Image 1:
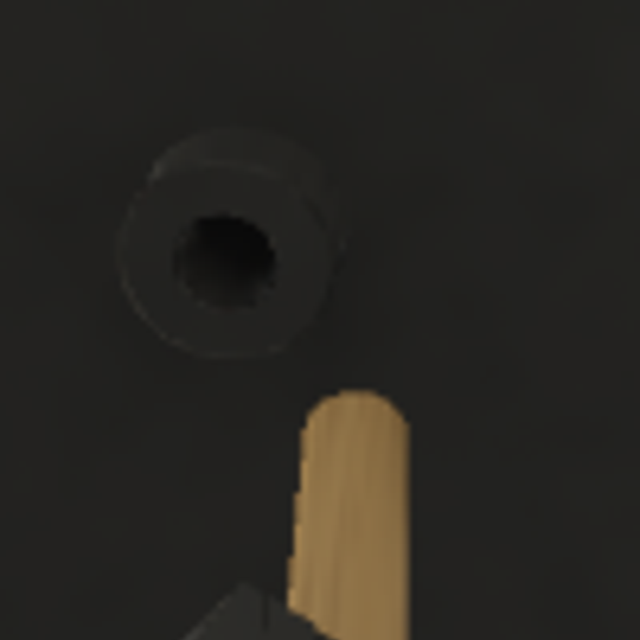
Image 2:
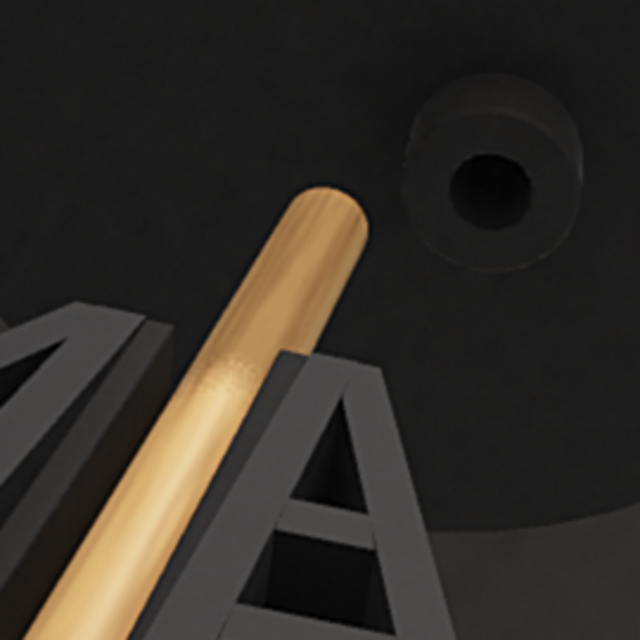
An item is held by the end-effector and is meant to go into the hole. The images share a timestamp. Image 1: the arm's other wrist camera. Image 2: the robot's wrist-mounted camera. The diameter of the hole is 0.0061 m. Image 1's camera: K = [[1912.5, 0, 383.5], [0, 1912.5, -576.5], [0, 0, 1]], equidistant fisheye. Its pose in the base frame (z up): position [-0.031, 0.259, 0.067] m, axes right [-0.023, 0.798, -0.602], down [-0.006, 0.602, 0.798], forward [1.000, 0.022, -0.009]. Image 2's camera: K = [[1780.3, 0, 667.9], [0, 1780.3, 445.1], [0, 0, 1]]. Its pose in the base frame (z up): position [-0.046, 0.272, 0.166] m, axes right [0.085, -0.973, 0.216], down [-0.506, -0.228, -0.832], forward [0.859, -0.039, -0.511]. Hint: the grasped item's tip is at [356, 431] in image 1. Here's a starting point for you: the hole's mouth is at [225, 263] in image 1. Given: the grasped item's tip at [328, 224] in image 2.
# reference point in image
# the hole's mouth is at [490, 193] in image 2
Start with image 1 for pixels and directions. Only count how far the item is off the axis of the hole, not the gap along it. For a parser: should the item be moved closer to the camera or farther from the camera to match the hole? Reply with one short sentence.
It should be moved closer to the camera.
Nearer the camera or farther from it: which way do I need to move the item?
Nearer the camera.
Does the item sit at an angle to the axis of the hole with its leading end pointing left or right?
left
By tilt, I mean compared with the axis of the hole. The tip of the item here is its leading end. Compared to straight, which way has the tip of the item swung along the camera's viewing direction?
Toward the camera
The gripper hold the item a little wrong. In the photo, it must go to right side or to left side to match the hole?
Left side
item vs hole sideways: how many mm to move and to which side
10 mm, left
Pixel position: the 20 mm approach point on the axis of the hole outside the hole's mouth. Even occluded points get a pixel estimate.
[164, 402]
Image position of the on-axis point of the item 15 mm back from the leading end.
[348, 579]
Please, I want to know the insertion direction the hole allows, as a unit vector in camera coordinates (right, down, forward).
[0.07, 0.07, 0.99]
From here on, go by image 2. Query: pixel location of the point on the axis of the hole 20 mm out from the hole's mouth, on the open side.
[475, 321]
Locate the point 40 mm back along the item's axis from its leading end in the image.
[150, 546]
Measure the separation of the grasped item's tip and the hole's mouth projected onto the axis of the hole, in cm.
1.0 cm
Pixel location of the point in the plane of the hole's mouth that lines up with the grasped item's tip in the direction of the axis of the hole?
[344, 168]
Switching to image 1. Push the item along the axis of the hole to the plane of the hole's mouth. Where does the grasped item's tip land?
[370, 363]
